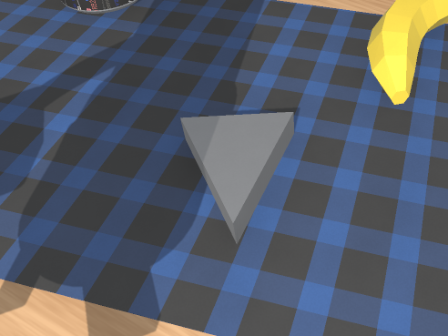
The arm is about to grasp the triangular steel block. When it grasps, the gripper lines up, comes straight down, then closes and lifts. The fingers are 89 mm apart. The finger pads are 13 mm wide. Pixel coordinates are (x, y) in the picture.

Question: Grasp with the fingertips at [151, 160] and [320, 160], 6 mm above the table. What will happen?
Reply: It's held firmly, and lifts cleanly.
